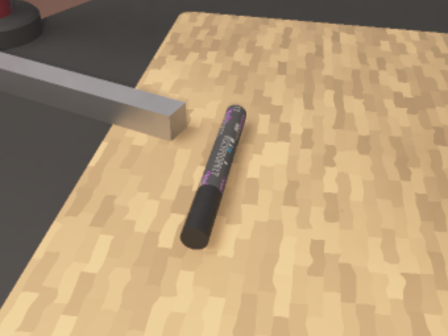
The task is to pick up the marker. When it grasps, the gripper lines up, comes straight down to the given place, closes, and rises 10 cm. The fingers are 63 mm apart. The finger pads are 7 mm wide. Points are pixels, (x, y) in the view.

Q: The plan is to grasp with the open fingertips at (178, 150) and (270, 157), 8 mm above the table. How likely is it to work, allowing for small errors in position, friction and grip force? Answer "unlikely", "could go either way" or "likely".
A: likely
